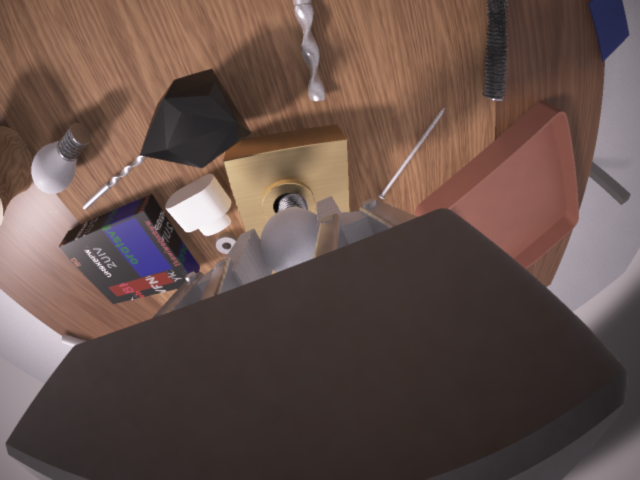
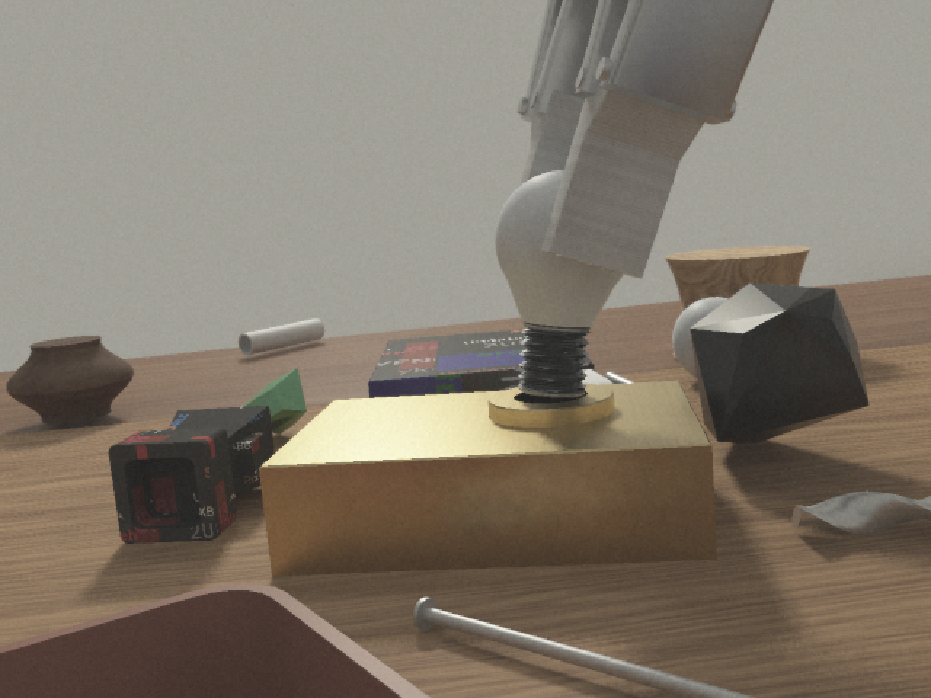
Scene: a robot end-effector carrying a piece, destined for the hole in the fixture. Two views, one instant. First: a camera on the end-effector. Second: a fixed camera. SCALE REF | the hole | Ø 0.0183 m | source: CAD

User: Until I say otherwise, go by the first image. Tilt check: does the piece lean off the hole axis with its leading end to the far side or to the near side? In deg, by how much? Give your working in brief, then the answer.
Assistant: If it were straight, the piece would be seen about 36° from end-on
It's seen about 28° from end-on
Its tail end leans 36 - 28 = 8° to the near side, so its leading end points to the far side
Answer: far side, 8°

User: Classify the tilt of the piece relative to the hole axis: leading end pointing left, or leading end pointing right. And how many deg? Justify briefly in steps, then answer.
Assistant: Leading end at (293, 206)
50 mm back along its center line: (296, 259)
If it were straight, that would be at (303, 270)
The difference has a component of 5.6 px left
At about 2.27 px/mm, that's 5.6 / 2.27 = 2.5 mm
Its tail end leans asin(2.5 / 50) = 3° that way, so its leading end points right
Answer: right, 3°
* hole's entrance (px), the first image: (288, 206)
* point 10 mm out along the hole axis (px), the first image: (290, 216)
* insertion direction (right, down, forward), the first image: [-0.16, -0.66, 0.73]
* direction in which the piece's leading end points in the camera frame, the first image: [-0.10, -0.56, 0.83]
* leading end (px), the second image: (551, 392)
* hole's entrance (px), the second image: (550, 395)
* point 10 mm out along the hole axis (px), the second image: (547, 355)
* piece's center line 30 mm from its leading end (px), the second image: (561, 269)
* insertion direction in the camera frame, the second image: [0.08, 0.98, 0.16]
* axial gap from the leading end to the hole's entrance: 1.3 mm
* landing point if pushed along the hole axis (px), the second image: (551, 397)
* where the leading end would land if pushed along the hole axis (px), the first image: (292, 204)

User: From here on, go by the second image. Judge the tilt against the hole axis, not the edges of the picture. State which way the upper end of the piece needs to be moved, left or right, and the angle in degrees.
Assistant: Left, 8 degrees

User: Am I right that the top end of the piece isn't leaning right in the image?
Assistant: No
